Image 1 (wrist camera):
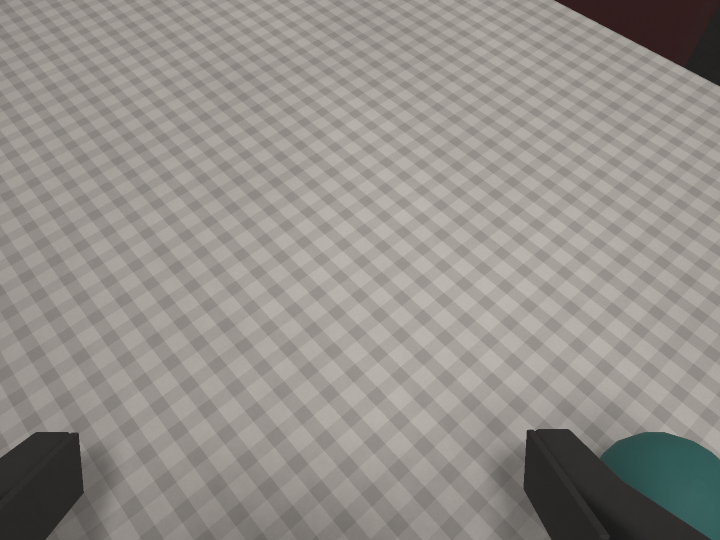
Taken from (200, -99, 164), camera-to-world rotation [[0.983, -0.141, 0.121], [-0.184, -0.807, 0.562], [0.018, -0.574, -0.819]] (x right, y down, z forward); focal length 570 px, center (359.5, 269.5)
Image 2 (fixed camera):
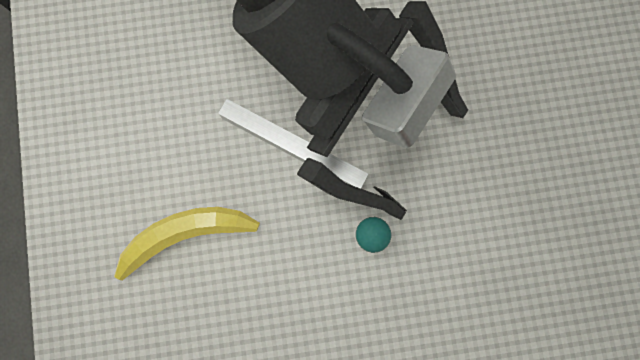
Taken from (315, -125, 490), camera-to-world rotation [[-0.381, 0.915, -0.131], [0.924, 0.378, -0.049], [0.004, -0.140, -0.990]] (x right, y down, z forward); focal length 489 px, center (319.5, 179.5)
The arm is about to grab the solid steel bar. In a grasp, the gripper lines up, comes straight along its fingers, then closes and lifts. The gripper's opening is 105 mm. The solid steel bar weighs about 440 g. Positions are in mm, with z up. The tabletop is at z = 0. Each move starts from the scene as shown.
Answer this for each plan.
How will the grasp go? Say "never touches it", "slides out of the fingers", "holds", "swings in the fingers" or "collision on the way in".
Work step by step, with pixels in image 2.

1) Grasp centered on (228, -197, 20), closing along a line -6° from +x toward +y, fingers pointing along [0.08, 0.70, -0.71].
Open fingertips: (257, 183) and (309, 92)
Their height above the table: 20 mm
Way in: clear.
The fingers overlap it by 9 mm from their tips.
Width at the pads: 16 mm
Once gripped, the pads press on it head-on.
Weight: about 440 g
Center of mass: (293, 145)
The pads can hold that.
Answer: holds

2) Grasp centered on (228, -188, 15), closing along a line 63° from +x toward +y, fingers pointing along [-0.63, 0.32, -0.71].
Open fingertips: (258, 103) and (327, 182)
Their height above the table: 15 mm
Way in: a finger hits the solid steel bar at (240, 106).
Answer: collision on the way in
